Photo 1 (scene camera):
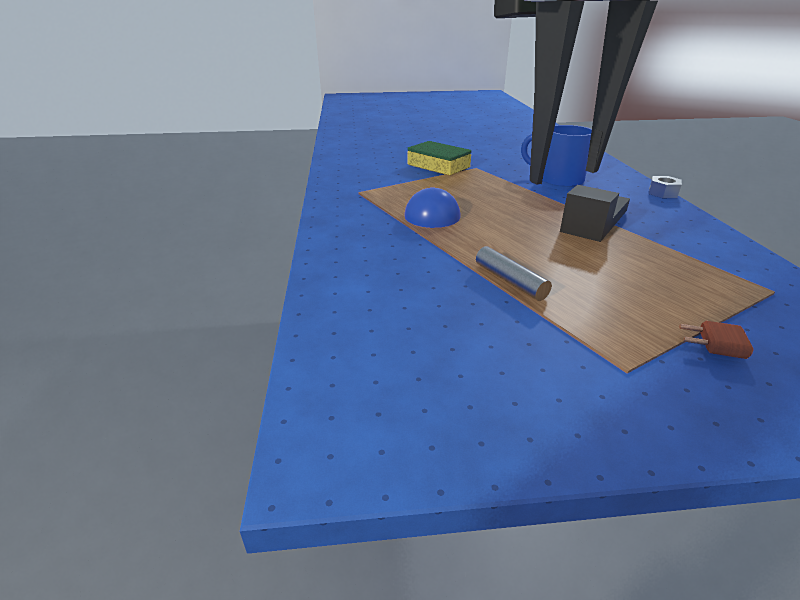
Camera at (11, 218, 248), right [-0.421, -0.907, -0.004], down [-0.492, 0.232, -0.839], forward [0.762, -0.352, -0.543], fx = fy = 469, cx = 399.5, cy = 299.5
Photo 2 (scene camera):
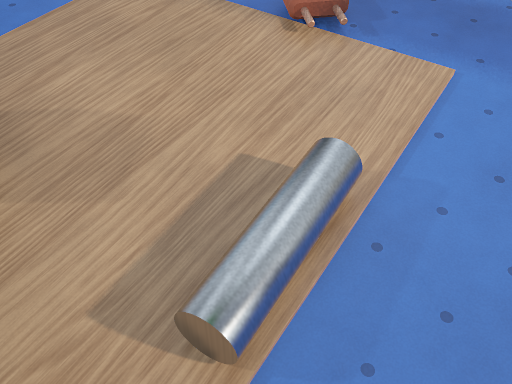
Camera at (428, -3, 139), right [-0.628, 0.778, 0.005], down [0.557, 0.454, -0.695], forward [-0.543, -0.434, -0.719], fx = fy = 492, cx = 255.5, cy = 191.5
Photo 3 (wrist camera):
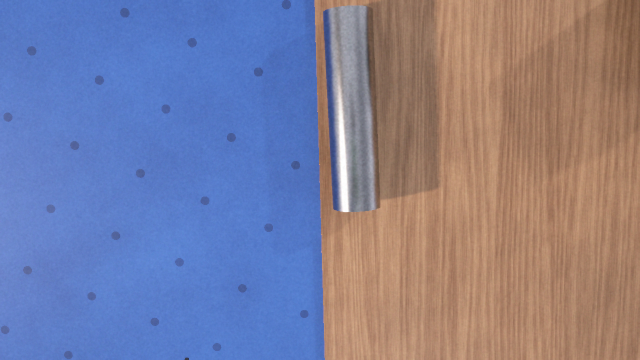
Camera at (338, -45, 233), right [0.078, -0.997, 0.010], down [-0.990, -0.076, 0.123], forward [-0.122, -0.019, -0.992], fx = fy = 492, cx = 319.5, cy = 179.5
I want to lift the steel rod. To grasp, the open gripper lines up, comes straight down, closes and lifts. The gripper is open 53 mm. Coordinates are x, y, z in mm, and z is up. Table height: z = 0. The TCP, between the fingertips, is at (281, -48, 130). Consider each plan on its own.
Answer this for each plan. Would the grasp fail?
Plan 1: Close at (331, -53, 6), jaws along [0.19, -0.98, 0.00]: No
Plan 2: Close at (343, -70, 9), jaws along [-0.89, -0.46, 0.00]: Yes
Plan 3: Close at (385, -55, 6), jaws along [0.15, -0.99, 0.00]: No
